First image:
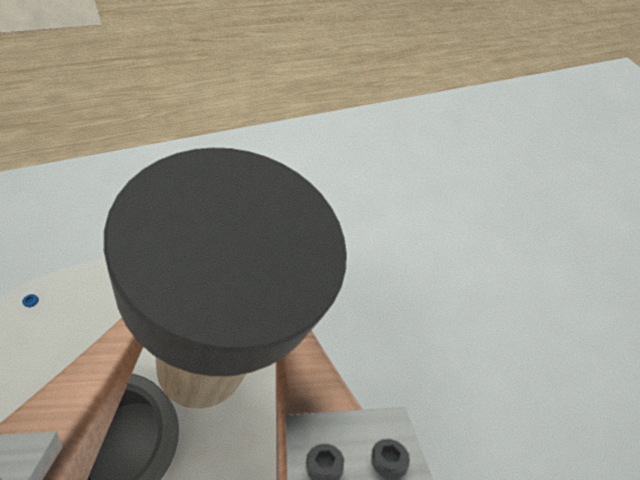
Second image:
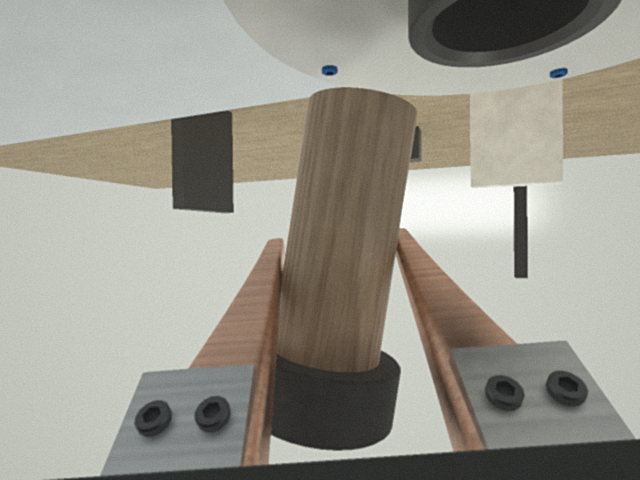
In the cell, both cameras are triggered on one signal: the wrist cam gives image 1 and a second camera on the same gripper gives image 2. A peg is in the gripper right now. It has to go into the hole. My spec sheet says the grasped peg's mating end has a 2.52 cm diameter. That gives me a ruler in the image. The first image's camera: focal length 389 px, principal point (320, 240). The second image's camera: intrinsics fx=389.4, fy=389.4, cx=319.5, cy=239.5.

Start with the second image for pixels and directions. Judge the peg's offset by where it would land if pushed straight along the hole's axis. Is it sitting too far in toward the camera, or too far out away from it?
Too far out away from it
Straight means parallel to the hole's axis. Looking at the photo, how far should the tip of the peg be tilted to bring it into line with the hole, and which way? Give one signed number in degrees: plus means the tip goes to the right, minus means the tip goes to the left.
-9.1°
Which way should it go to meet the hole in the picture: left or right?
Right
